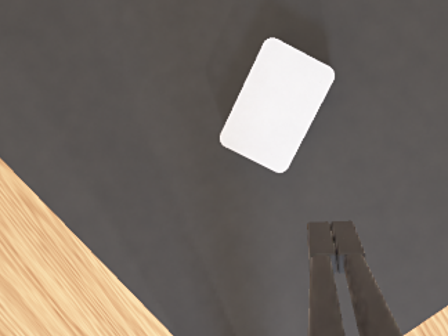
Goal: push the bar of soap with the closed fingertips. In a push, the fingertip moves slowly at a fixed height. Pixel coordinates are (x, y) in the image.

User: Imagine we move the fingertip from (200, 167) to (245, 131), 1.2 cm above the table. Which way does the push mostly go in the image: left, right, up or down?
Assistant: right

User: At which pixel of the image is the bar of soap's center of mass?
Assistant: (277, 106)

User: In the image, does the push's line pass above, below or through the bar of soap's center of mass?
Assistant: Through it

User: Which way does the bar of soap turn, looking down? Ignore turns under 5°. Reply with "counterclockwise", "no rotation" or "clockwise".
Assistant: no rotation
